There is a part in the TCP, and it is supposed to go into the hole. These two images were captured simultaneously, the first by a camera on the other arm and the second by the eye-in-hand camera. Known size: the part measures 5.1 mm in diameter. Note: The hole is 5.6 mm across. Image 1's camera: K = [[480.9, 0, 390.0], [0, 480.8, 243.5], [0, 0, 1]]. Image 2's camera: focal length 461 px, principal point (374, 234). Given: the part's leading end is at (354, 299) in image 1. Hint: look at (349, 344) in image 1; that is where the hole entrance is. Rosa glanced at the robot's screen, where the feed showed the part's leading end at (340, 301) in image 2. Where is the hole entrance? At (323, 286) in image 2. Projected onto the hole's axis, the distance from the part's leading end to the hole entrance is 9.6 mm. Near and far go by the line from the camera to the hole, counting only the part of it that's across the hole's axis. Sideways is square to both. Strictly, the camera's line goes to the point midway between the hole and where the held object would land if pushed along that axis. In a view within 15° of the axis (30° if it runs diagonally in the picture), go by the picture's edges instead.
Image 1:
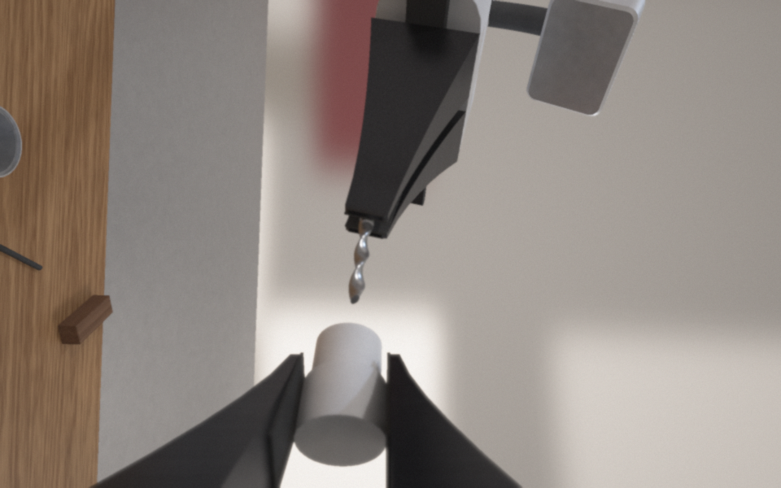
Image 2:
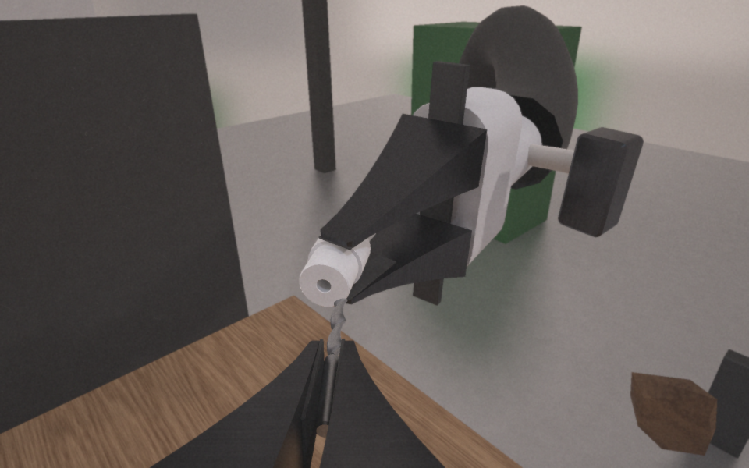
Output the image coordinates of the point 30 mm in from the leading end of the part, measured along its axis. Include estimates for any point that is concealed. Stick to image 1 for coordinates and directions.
(365, 227)

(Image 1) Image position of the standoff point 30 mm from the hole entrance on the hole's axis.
(355, 278)

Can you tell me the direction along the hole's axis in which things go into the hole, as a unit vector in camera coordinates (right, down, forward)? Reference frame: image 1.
[0.00, 0.59, -0.81]

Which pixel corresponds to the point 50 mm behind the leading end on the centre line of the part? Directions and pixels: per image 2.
(327, 411)

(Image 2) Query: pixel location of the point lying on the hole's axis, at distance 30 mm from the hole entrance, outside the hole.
(295, 339)

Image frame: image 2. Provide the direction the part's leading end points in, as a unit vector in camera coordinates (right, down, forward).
[0.00, -0.41, 0.91]

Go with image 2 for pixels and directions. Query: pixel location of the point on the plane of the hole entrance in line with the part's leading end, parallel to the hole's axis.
(347, 286)

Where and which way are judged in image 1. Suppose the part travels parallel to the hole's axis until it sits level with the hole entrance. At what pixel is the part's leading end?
(352, 322)

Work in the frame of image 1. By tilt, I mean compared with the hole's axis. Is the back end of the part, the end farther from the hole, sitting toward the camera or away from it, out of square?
Toward the camera

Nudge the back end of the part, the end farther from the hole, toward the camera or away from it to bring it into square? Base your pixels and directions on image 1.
Away from it

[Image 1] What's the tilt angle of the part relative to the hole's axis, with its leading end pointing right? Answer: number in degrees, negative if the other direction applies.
-3

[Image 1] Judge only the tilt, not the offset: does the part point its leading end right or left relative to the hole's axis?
Left

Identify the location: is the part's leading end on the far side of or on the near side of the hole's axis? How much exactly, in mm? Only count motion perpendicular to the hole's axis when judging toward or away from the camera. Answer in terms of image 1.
Near side, 9 mm

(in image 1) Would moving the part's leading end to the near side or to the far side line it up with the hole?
Far side

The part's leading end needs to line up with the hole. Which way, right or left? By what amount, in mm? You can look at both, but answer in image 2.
Left, 8 mm

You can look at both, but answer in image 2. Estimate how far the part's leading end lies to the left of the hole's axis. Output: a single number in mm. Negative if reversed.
-8

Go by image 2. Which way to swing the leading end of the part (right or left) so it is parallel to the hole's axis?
Right

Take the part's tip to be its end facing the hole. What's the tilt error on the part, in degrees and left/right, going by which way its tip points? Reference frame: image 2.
9° left
